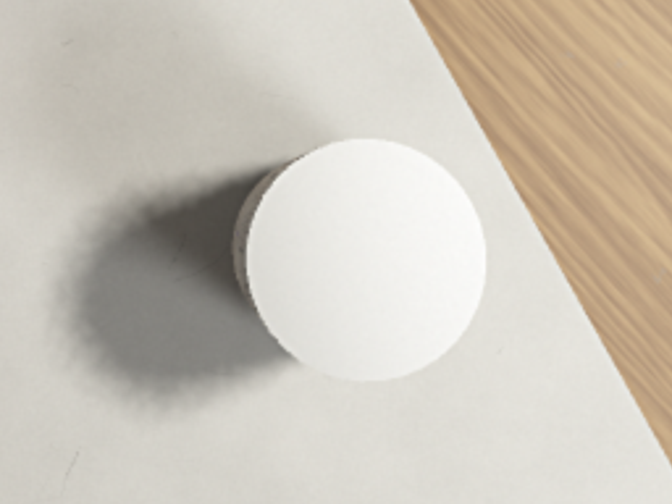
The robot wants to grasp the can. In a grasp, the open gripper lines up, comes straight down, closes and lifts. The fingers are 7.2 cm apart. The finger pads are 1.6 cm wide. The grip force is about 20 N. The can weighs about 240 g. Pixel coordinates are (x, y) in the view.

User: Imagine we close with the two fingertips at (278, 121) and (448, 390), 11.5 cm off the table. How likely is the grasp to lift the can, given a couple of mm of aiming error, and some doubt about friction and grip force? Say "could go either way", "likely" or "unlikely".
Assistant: likely
